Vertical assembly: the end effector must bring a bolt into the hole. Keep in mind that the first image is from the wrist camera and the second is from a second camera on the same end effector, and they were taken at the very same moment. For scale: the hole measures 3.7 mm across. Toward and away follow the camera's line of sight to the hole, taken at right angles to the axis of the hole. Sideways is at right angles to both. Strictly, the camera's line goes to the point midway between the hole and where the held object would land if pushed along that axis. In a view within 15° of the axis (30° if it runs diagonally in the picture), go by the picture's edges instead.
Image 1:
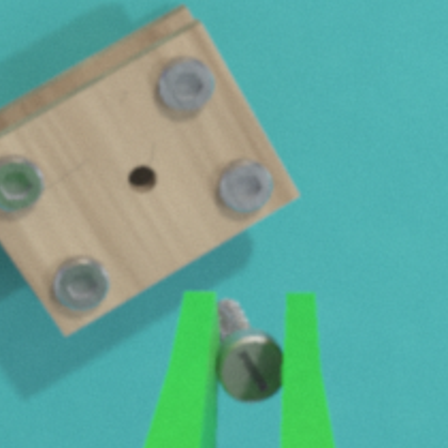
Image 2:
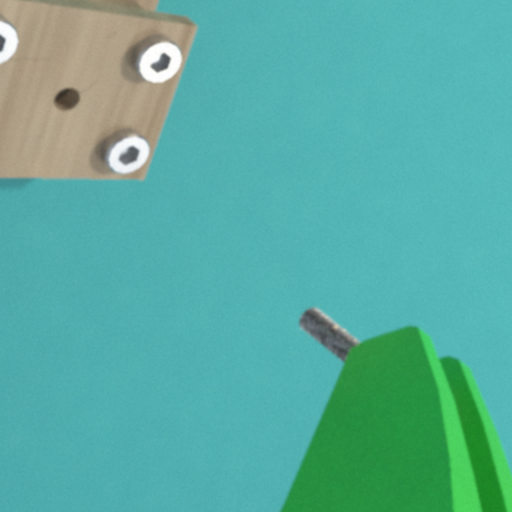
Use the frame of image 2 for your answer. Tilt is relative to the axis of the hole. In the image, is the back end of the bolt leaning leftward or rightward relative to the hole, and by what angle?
Rightward, 5.7°
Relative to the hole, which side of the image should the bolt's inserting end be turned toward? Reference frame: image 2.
Right
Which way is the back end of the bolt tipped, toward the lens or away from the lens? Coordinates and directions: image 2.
Toward the lens
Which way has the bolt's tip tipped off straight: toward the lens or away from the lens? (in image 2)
Away from the lens, by 4.6°.
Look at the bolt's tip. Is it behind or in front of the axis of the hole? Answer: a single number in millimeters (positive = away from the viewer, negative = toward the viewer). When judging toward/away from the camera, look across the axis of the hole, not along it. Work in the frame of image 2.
-0.5
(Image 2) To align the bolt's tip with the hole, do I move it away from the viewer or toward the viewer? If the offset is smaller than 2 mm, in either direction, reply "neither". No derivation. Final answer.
neither
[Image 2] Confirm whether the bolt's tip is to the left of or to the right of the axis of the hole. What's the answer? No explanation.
right
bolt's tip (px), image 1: (225, 314)
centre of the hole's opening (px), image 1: (142, 179)
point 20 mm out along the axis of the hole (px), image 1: (167, 228)
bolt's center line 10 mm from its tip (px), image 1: (240, 344)
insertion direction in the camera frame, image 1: [-0.33, -0.30, 0.89]
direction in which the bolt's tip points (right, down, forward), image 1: [-0.27, -0.19, 0.94]
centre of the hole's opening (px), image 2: (67, 99)
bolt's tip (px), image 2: (308, 317)
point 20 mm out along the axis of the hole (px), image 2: (139, 176)
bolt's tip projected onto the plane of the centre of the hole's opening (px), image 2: (81, 83)
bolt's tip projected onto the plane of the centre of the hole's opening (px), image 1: (141, 156)
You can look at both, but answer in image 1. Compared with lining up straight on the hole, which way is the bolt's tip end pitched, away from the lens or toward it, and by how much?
Away from the lens, 7.3°
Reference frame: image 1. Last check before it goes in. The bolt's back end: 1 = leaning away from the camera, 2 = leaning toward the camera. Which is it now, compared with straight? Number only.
2
